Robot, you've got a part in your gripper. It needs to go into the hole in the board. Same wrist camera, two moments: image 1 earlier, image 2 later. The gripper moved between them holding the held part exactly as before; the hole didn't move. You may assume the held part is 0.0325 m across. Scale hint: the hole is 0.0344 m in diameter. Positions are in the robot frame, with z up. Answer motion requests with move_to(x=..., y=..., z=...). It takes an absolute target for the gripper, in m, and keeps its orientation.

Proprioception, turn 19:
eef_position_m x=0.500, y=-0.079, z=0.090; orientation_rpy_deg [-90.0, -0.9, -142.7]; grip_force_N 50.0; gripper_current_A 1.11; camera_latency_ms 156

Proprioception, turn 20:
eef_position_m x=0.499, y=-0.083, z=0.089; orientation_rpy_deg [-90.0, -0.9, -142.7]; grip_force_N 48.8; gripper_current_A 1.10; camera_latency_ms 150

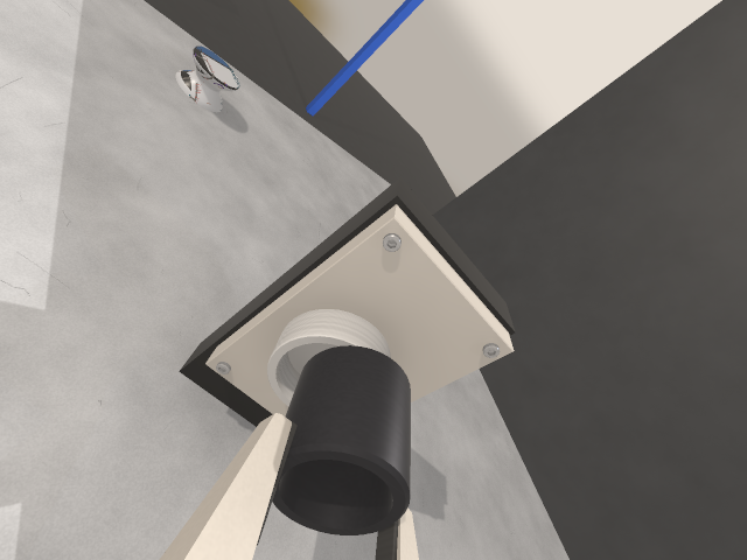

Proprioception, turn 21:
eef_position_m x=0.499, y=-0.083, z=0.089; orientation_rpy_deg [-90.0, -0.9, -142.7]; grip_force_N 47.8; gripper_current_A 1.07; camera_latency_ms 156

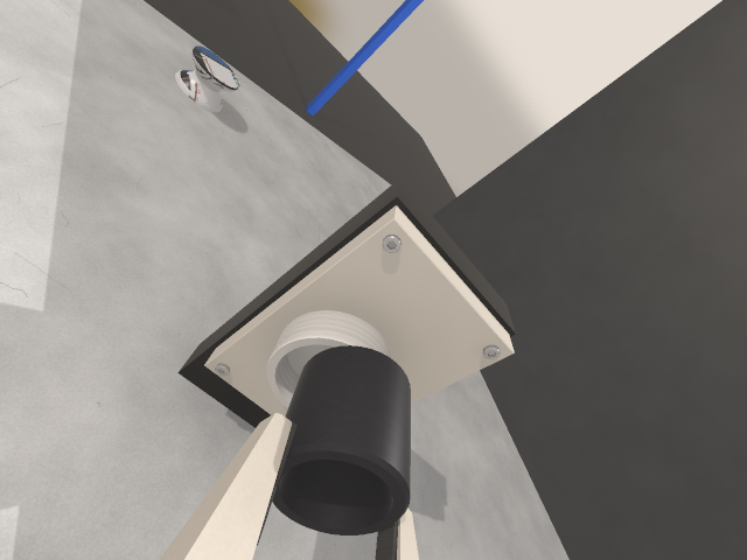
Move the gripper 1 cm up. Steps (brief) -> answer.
Now at x=0.499, y=-0.083, z=0.089
Move by x=0.000, y=0.000, z=0.010
x: 0.499 + 0.000 = 0.499
y: -0.083 + 0.000 = -0.083
z: 0.089 + 0.010 = 0.099
So: move_to(x=0.499, y=-0.083, z=0.099)
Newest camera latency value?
156 ms
